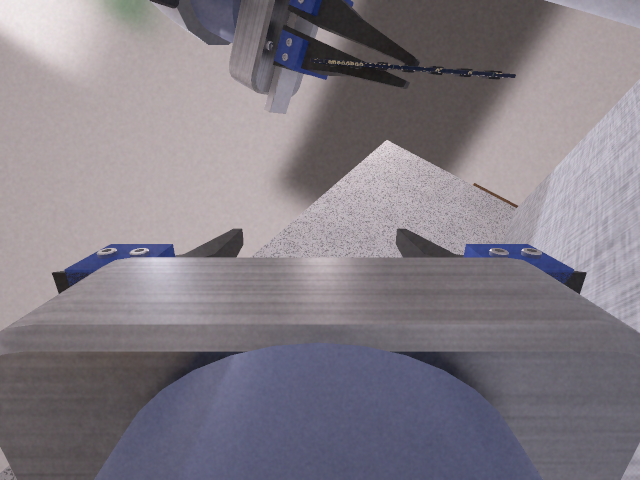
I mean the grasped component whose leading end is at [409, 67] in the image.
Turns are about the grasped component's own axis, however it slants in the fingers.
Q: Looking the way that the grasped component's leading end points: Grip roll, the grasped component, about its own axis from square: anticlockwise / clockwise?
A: clockwise
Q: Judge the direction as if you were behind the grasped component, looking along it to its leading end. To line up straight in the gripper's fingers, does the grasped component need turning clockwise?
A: no
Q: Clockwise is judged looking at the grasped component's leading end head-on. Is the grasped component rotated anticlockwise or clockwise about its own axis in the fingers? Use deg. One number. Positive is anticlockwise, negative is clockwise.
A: 17
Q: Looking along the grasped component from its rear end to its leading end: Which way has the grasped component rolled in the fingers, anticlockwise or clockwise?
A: clockwise
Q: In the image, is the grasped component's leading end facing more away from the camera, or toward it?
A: toward
